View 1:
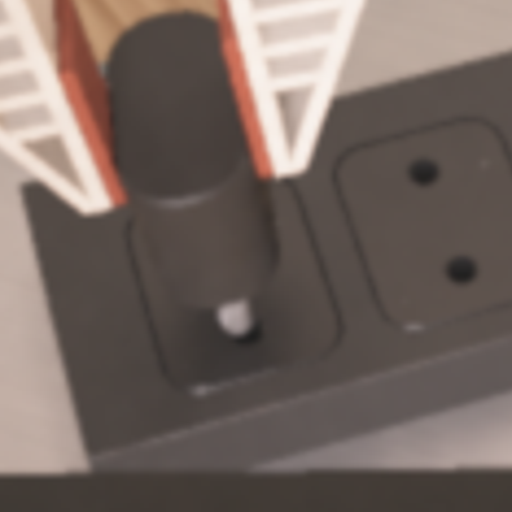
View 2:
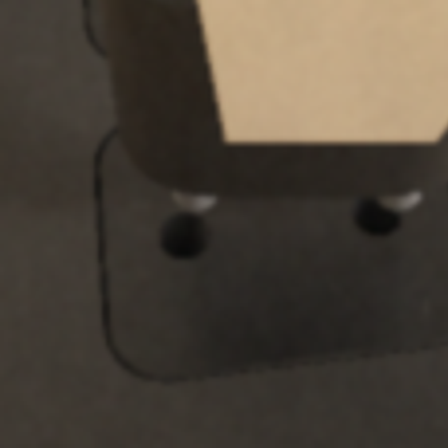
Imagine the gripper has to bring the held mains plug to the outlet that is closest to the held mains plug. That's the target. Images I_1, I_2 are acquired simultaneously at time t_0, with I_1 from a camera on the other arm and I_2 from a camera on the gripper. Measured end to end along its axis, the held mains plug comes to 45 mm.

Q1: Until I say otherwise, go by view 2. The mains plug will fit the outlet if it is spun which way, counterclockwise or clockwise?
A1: counterclockwise
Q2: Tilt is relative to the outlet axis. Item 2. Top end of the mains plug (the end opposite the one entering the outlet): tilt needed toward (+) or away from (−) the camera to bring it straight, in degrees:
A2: -3°
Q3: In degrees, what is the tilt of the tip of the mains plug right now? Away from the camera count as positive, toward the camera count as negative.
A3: +3°
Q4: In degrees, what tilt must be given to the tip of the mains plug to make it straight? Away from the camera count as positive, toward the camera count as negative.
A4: -3°
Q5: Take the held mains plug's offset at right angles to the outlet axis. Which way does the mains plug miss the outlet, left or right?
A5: right
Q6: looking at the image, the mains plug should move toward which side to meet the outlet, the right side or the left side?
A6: the left side
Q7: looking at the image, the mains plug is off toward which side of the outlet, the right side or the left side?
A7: the right side
